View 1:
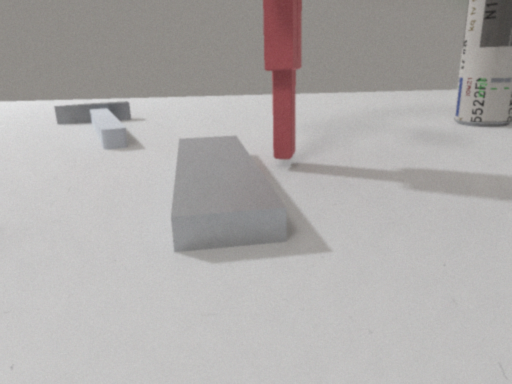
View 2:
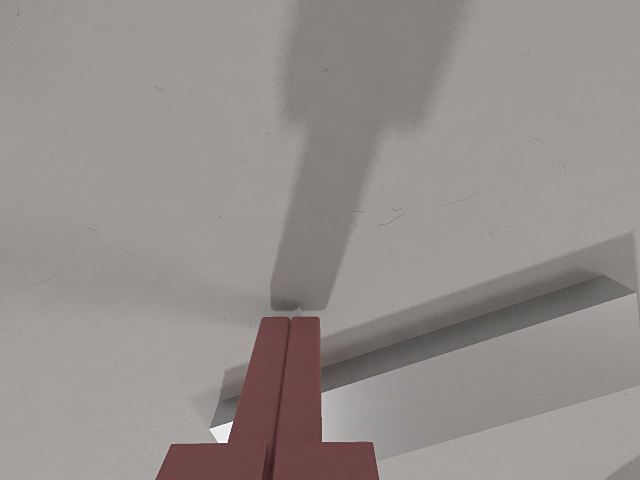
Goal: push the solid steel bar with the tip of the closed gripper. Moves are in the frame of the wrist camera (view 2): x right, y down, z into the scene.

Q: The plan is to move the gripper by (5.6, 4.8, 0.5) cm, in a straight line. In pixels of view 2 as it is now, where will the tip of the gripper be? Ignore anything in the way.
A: (434, 448)

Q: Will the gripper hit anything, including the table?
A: Yes
